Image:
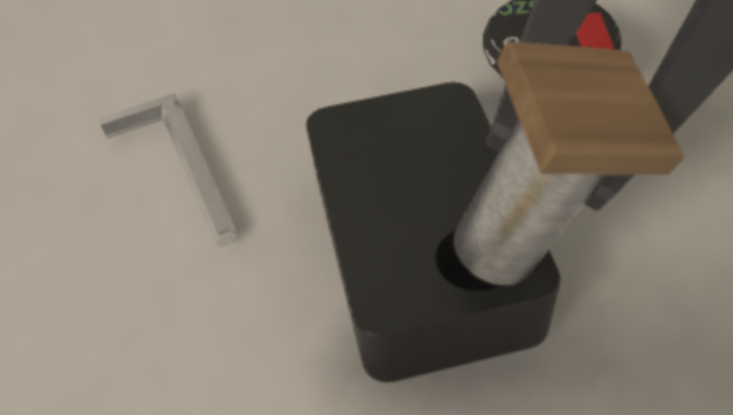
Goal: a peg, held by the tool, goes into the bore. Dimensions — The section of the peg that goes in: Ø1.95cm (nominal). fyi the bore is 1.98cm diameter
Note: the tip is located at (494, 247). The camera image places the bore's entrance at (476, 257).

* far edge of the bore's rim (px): (479, 225)
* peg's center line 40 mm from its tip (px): (577, 124)
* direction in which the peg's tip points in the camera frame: [-0.27, 0.52, 0.81]
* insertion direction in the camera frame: [0.04, 0.57, 0.82]
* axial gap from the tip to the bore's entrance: 8 mm
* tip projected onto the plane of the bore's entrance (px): (492, 268)
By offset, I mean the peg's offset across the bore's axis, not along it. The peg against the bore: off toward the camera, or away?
toward the camera
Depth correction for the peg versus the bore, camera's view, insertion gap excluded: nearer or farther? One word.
farther
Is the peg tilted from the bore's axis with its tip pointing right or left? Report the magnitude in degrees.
left, 18.1 degrees
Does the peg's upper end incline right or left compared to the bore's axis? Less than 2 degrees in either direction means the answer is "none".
right
